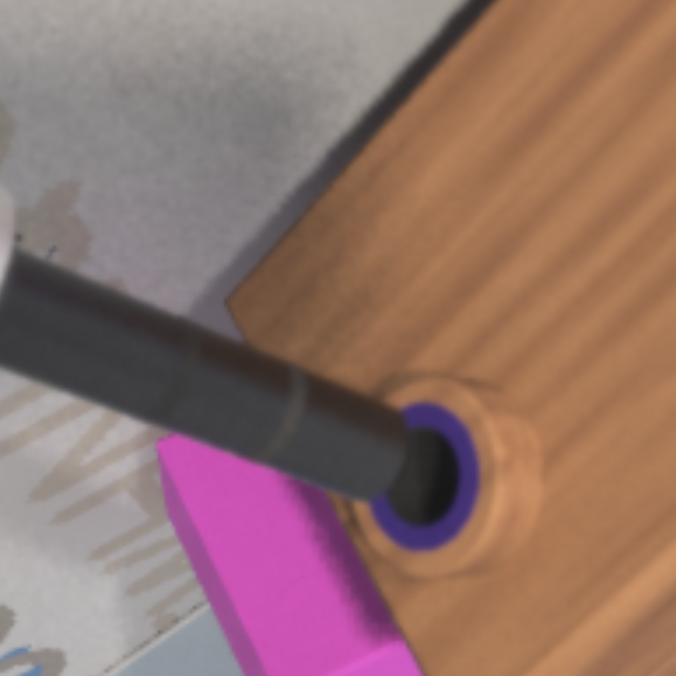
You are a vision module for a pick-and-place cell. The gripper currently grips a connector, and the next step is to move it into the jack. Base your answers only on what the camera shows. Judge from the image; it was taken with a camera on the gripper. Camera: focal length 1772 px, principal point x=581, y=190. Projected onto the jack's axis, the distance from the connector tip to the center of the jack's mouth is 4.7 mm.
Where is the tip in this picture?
x=387, y=458
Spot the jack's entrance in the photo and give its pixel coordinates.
x=421, y=476
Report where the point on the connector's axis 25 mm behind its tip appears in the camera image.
x=36, y=319
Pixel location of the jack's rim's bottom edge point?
x=420, y=527
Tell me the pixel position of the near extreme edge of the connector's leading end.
x=409, y=455
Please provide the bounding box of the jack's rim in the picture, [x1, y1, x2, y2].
[383, 425, 461, 527]
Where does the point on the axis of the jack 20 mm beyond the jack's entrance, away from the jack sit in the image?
x=193, y=475
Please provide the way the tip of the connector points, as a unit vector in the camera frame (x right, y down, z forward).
[0.70, 0.39, 0.60]
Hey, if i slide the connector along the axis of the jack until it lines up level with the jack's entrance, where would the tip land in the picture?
x=434, y=458
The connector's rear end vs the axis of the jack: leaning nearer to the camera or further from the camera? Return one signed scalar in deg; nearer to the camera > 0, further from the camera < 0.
-12.6
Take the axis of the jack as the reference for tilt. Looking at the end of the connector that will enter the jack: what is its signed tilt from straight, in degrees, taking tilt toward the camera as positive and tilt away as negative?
12.6°
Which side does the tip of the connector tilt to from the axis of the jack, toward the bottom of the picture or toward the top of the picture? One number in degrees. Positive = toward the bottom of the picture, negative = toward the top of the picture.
16.7
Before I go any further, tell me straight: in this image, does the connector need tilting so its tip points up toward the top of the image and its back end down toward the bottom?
Yes
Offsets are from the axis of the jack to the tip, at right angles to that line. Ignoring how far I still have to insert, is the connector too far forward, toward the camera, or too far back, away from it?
It's too far forward.
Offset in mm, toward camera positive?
1.0 mm
